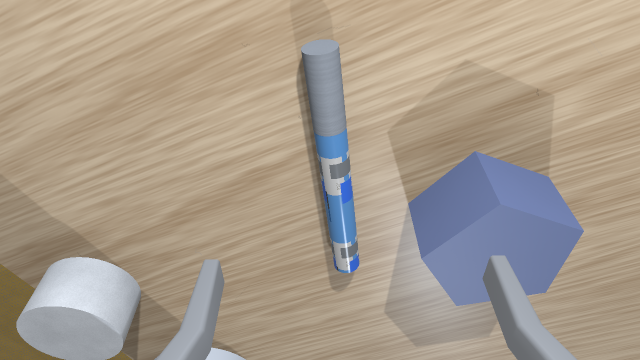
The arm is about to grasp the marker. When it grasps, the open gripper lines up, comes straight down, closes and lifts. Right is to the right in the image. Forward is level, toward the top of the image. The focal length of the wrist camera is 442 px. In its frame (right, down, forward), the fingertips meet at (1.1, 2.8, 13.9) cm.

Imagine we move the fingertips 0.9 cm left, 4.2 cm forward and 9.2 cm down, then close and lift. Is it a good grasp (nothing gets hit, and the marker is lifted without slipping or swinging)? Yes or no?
No

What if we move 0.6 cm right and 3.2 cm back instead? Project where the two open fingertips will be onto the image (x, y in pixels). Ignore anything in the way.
(251, 329) and (481, 326)

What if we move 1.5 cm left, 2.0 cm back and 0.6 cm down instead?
(190, 296) and (425, 292)

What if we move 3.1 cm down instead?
(235, 205) and (460, 202)
